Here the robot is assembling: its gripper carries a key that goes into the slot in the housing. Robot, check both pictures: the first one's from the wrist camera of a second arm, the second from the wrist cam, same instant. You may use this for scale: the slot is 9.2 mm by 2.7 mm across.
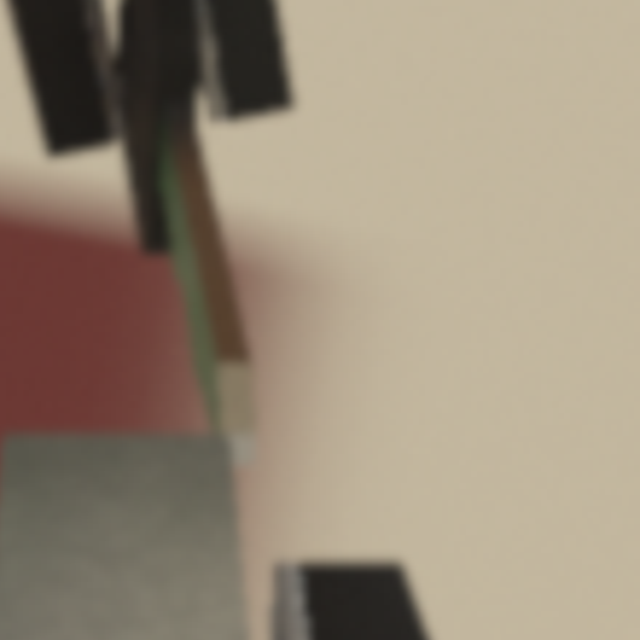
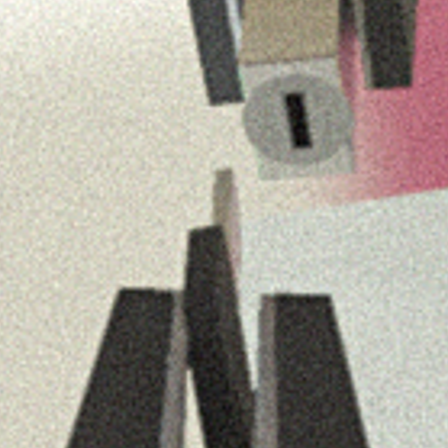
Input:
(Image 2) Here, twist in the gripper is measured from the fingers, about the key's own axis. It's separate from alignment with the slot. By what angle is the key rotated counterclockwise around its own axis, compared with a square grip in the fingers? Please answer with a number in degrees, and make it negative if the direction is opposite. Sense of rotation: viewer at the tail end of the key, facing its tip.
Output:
11
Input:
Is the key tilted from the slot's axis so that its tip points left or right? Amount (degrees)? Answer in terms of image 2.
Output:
left, 2°
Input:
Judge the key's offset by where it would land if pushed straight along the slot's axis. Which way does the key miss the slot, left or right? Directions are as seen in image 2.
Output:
left
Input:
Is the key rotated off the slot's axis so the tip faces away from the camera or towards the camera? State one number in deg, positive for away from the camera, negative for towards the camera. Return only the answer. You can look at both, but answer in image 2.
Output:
17
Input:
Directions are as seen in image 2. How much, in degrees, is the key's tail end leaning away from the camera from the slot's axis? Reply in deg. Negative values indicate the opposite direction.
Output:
-17
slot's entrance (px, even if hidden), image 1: [116, 590]
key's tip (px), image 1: [238, 449]
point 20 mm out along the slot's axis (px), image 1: [116, 447]
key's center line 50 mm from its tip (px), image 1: [147, 27]
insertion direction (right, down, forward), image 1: [0.00, 0.21, -0.98]
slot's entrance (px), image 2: [297, 120]
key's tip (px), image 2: [229, 192]
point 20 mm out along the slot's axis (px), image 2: [292, 222]
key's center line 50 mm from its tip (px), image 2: [222, 402]
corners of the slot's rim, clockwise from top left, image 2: [282, 93], [303, 91], [313, 147], [292, 149]
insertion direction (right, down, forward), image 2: [0.06, -0.49, 0.87]
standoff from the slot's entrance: 15.7 mm
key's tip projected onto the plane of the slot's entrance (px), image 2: [238, 115]
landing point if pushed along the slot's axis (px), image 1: [249, 561]
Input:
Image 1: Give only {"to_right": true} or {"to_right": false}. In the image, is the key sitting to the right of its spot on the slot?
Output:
{"to_right": true}
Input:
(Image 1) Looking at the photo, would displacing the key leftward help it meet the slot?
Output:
Yes
